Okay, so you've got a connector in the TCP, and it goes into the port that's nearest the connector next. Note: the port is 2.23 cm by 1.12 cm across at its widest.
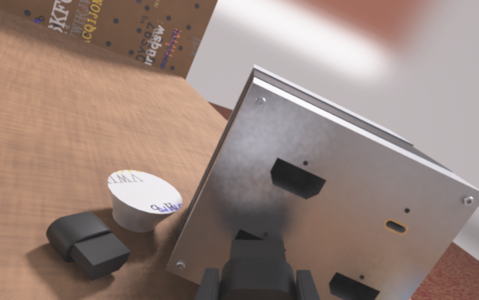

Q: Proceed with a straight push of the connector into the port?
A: Not yet. Turn the connector 26 deg clockwise, as seen from its tail end. Then push it straight in.
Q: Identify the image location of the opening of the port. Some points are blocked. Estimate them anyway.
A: (257, 249)
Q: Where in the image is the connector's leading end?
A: (257, 250)
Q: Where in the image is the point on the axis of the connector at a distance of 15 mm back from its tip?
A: (257, 272)
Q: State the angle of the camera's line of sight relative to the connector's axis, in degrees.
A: 33
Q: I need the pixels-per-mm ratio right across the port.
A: 2.3
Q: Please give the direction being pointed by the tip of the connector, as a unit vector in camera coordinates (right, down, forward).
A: [0.05, -0.28, 0.96]
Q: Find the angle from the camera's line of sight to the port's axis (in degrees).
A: 32
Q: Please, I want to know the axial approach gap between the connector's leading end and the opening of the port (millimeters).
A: 1.1
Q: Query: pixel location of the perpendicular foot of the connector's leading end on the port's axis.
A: (257, 250)
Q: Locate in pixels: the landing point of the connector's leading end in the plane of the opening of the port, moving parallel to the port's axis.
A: (257, 249)
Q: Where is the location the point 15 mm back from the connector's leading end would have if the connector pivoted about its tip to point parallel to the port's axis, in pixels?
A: (257, 272)
